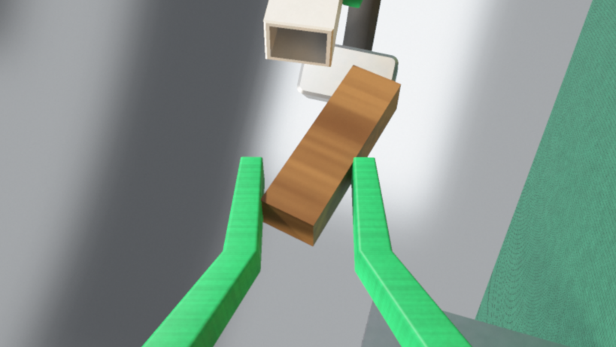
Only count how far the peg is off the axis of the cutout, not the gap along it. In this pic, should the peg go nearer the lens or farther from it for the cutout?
Nearer
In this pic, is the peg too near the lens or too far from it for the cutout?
Too far
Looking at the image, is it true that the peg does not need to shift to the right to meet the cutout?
Yes
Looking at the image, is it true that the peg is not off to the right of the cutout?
No
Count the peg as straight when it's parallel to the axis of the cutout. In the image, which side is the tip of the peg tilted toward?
Right
